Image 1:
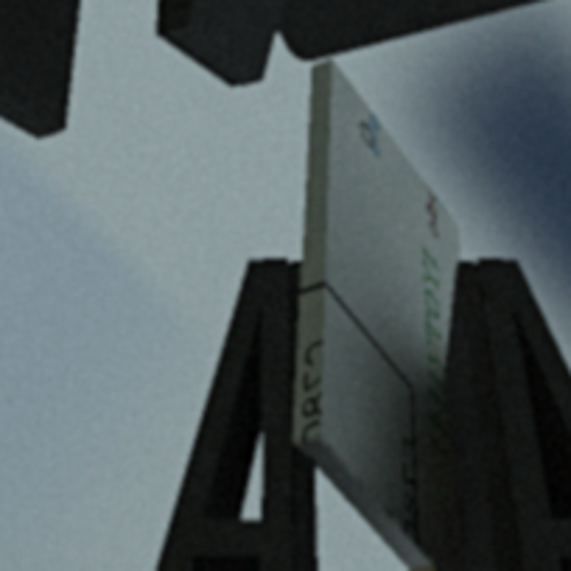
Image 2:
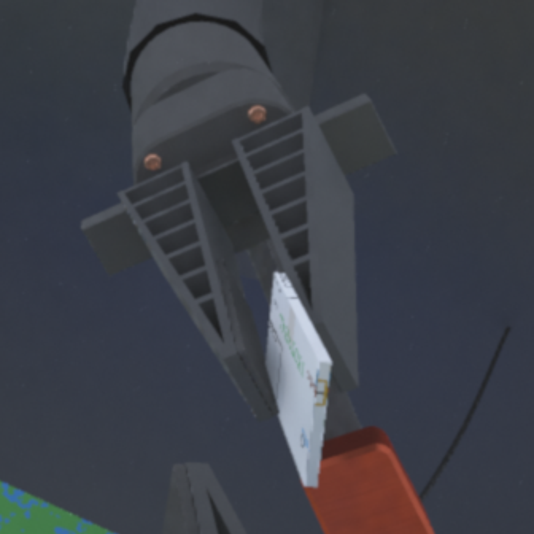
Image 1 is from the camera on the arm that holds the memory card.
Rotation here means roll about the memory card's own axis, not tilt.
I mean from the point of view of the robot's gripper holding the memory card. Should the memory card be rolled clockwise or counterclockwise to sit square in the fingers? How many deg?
clockwise, 30.7°

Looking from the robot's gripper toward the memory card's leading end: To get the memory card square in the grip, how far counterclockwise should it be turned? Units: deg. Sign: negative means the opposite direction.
-30.7

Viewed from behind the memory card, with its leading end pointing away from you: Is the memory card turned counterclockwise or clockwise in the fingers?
counterclockwise
